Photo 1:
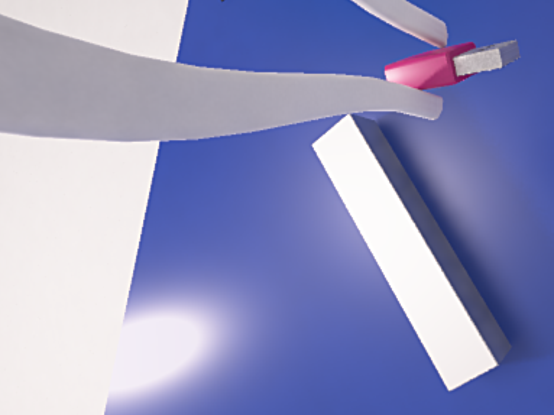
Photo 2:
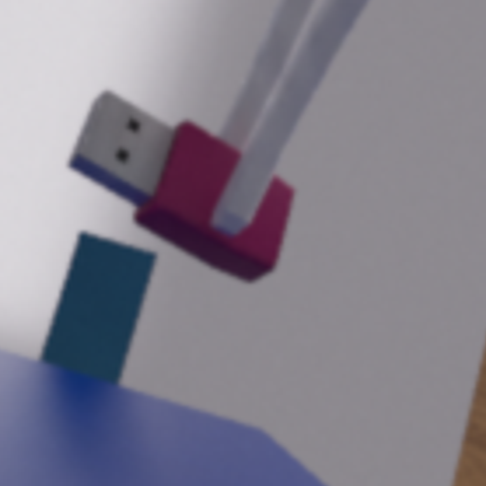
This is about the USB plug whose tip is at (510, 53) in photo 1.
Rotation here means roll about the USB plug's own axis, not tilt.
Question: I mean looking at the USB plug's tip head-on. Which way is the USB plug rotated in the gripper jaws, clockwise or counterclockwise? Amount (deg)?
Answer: 25 degrees counterclockwise
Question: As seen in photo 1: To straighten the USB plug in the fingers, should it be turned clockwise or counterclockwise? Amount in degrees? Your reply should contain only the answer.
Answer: 25 degrees clockwise
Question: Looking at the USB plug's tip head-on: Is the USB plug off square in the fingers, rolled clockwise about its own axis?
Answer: No
